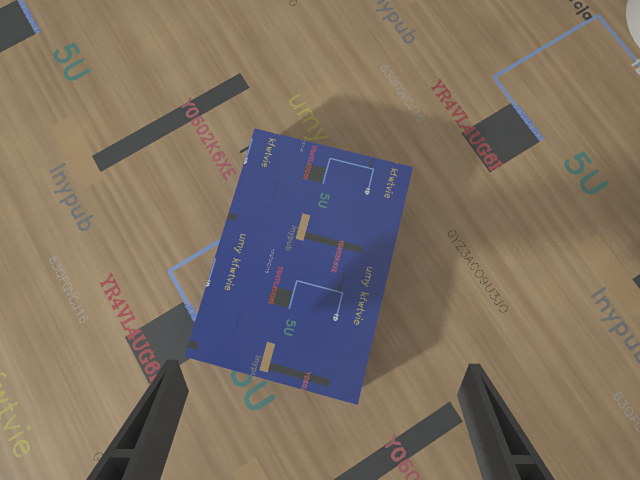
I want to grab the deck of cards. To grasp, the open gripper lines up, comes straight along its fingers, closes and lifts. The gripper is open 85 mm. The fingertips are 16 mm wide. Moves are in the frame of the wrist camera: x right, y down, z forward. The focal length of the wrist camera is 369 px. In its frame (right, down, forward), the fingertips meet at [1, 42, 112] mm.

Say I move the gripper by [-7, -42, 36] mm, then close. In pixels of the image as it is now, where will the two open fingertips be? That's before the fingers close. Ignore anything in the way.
[198, 238] and [409, 240]

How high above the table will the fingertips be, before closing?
17 mm

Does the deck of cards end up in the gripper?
Yes

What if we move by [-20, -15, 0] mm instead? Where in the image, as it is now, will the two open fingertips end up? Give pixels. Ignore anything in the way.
[118, 325] and [397, 328]

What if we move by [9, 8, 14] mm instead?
[225, 383] and [474, 386]
